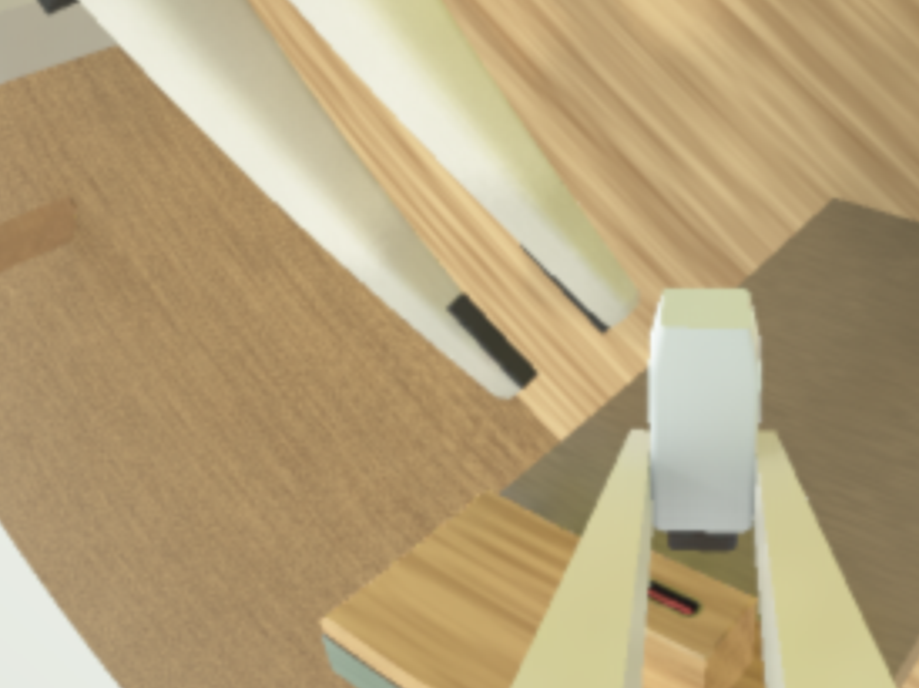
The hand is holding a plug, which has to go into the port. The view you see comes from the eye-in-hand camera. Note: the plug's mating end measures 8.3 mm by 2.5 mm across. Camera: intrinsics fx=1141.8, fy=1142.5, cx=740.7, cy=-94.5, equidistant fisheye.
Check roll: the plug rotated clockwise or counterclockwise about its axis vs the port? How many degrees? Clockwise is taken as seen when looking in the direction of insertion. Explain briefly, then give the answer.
Across its tip, its midline runs from (667, 544) to (736, 545)
Matched to the port, that would run from (672, 531) to (731, 558)
So it's rolled about 32° counterclockwise
So: counterclockwise, 32 degrees
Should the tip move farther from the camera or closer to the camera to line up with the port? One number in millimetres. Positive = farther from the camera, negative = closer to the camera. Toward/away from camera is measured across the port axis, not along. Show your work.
Tip at (702, 544), port at (668, 597)
Gap along the axis ≈ 9.4 mm
Pushed straight in, it lands at (700, 594)
Its miss has a component of 4.5 px farther from the camera
Scale that way ≈ 5.85 px/mm
Offset = 4.5 / 5.85 = 0.8 mm
So: -0.8
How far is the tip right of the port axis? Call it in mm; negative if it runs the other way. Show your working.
Tip at (702, 544), port at (668, 597)
Gap along the axis ≈ 9.4 mm
Pushed straight in, it lands at (700, 594)
Its miss has a component of 31.9 px right
Scale that way ≈ 8.18 px/mm
Offset = 31.9 / 8.18 = 3.9 mm
So: +3.9
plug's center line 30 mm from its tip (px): (705, 357)
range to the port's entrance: 14.8 cm
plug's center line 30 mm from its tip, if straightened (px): (708, 351)
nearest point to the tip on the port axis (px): (668, 548)
